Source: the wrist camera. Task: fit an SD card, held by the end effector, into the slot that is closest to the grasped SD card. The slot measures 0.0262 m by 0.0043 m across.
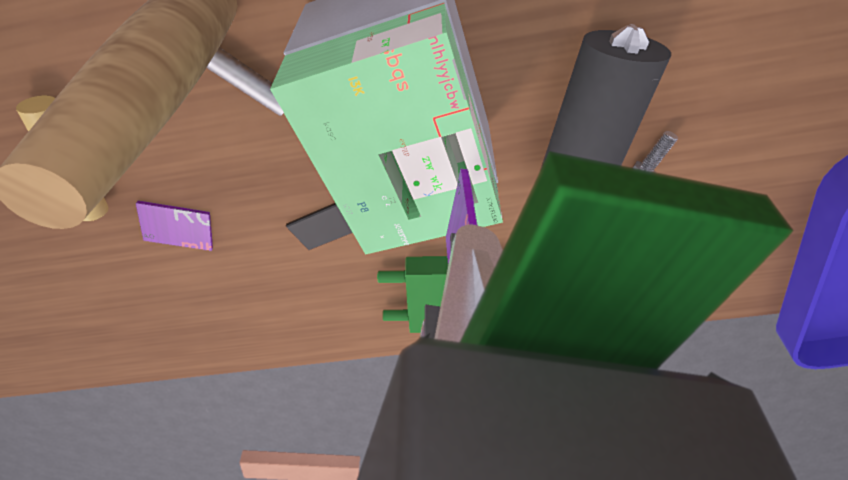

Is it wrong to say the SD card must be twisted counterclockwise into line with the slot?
No

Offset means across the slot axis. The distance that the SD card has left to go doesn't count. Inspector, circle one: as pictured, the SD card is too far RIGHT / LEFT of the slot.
Left

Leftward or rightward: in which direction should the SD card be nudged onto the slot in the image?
Rightward

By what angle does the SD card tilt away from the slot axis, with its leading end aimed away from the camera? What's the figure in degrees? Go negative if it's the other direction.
0.3

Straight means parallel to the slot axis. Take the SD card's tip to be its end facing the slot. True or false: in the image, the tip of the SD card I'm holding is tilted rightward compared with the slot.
False

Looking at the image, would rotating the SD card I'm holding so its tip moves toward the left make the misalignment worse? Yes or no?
Yes

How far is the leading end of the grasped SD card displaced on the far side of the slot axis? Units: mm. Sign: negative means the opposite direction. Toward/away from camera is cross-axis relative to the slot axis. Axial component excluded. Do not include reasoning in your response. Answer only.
1.1

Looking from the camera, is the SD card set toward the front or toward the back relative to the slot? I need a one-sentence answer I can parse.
It is set toward the back.

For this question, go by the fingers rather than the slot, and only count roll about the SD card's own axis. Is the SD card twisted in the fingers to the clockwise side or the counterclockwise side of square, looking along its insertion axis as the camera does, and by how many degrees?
the counterclockwise side, 5.2 degrees

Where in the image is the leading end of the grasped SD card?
(456, 204)

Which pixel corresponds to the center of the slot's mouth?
(460, 171)

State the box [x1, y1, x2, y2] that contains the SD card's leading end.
[445, 168, 468, 236]

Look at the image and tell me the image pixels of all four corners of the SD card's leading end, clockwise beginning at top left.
(460, 168), (468, 168), (452, 236), (445, 235)

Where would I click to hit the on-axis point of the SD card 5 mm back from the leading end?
(457, 215)

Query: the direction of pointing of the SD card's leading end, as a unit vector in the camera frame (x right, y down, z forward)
[-0.04, -0.69, 0.73]

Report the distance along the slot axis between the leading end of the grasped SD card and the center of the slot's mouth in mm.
13.2 mm

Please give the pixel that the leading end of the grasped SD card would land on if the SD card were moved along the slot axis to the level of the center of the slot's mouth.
(454, 175)
